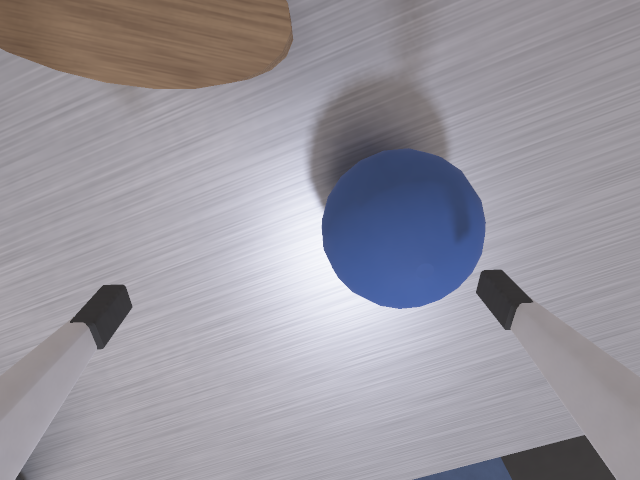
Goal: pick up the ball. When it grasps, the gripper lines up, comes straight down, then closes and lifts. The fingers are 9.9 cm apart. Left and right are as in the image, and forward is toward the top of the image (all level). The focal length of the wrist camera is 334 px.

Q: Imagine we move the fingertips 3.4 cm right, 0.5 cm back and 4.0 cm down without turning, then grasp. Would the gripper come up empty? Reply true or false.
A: false
